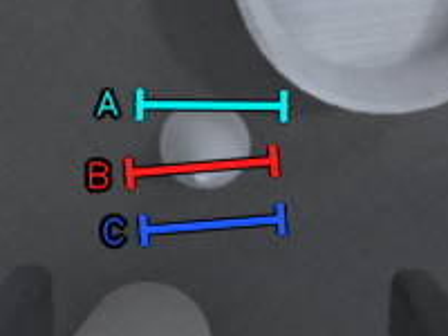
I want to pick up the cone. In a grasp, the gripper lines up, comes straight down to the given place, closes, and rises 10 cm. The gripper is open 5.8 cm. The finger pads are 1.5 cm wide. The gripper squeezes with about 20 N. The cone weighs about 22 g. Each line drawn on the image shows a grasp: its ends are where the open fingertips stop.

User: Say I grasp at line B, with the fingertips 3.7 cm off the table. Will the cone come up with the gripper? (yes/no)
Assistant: yes
